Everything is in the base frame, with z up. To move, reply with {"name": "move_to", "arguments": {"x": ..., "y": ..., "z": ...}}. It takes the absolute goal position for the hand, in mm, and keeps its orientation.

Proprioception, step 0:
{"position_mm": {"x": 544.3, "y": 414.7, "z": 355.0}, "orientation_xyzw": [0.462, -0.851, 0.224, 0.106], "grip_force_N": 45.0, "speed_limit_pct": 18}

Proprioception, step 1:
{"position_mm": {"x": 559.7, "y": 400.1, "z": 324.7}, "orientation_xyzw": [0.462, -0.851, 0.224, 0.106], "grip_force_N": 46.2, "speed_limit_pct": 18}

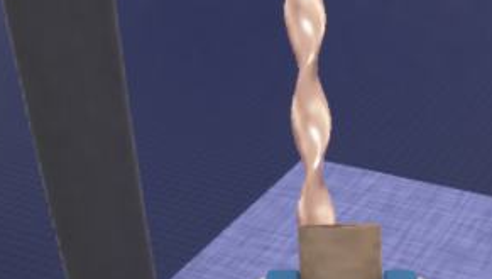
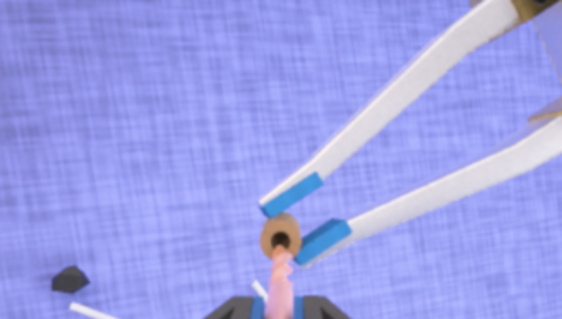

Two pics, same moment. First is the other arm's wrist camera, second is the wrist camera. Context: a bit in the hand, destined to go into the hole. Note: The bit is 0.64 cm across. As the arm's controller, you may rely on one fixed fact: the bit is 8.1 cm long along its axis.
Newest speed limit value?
18%
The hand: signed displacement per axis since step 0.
{"x": 15.4, "y": -14.6, "z": -30.3}
